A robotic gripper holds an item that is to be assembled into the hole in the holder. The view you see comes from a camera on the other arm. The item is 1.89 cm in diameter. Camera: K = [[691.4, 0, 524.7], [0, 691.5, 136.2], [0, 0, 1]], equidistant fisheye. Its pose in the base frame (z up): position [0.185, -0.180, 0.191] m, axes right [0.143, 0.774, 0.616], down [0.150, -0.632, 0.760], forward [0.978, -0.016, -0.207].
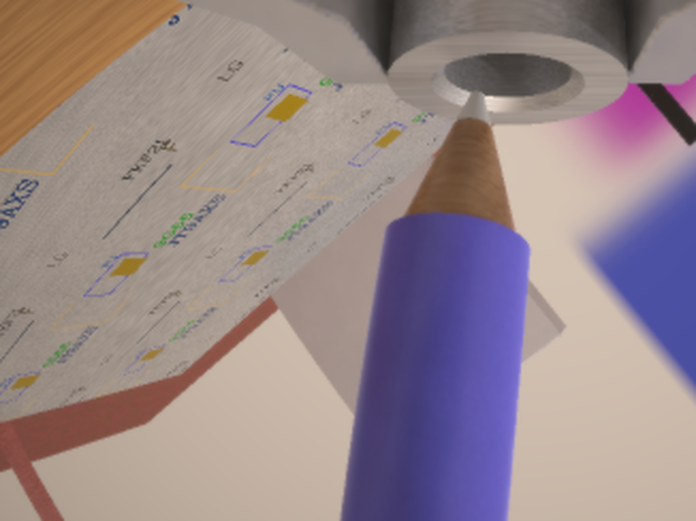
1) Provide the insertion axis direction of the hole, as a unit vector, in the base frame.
[0.16, 0.60, -0.79]
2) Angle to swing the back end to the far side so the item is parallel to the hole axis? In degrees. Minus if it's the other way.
13
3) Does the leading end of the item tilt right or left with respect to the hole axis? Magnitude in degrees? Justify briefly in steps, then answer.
Leading end at (477,94)
50 mm back along its center line: (431,451)
If it were straight, that would be at (472,451)
The difference has a component of 35.9 px left
At about 8.07 px/mm, that's 35.9 / 8.07 = 4.4 mm
Its back end leans asin(4.4 / 50) = 5° that way, so its leading end points right
=> 5° right
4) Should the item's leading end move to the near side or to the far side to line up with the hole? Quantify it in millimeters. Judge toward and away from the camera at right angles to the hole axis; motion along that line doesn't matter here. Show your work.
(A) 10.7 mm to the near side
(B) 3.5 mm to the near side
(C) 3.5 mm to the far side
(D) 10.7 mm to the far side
Leading end at (477,94), hole at (507,85)
Gap along the axis ≈ 3.0 mm
Pushed straight in, it lands at (477,76)
Its miss has a component of 9.1 px to the near side
Scale that way ≈ 2.6 px/mm
Offset = 9.1 / 2.6 = 3.5 mm
=> C
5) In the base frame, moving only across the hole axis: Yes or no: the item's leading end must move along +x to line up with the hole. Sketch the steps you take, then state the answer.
Move right ≈ 4.5 mm, along [0.19, 0.76, 0.62]
Move to the far side ≈ 3.5 mm, along [0.97, -0.25, 0.01]
x: 4.5 × 0.19 + 3.5 × 0.97 = 4.2 mm
=> Yes
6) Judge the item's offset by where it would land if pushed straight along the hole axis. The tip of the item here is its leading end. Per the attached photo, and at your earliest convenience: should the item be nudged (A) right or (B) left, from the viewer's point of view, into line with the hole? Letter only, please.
A
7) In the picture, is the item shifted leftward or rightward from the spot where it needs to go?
It's shifted leftward.
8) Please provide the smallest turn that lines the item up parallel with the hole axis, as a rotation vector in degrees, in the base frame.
[-2, 11, 8]
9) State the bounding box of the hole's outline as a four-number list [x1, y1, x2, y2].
[443, 59, 572, 108]
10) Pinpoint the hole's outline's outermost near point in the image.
(509,58)
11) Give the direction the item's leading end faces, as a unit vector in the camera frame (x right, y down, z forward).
[0.08, -0.85, 0.52]
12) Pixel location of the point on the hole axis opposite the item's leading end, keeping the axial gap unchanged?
(507,103)
